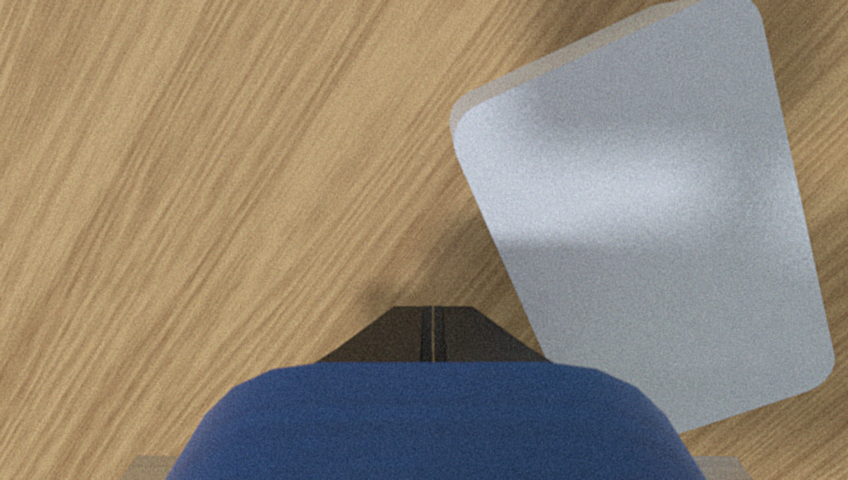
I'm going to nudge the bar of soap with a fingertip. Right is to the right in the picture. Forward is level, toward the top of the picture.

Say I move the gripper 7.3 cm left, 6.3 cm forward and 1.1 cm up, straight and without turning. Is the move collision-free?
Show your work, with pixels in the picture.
Path of the gripper's tip: [433, 330] to [20, 48]
Height above the table: 1.9 cm to 2.9 cm
Nothing is in the way.
Answer: Yes.

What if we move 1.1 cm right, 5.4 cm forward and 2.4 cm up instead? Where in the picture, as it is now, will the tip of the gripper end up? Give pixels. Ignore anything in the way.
[504, 107]
